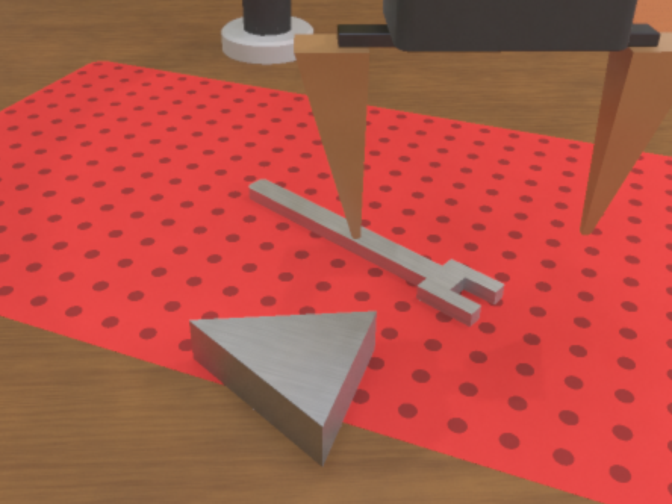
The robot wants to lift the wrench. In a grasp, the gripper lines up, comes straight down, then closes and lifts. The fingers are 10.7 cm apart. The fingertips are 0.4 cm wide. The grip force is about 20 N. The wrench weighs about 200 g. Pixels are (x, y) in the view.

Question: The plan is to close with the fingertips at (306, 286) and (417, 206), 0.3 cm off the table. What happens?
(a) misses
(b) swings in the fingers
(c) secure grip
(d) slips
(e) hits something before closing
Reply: c
